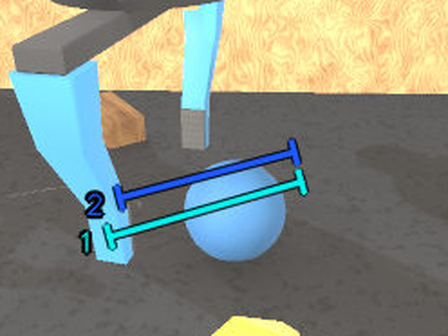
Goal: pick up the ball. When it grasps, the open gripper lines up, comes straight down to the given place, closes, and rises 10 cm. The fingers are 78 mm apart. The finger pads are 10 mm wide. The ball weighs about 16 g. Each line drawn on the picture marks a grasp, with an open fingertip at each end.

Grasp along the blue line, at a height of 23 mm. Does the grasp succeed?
No
